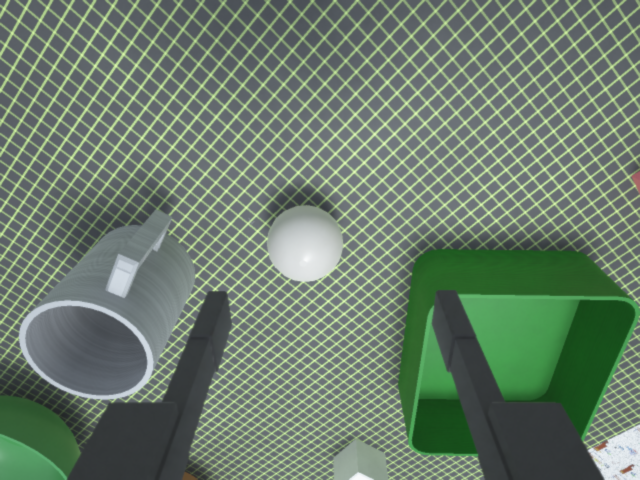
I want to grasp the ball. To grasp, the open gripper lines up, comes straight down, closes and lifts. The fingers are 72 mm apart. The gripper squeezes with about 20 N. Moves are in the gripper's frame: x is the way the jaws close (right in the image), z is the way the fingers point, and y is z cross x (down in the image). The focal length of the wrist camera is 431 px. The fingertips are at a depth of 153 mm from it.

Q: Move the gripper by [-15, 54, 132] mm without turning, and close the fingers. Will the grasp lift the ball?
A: Yes

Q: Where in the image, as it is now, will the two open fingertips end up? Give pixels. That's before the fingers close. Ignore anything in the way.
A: [256, 252] and [361, 251]

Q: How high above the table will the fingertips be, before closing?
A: 31 mm
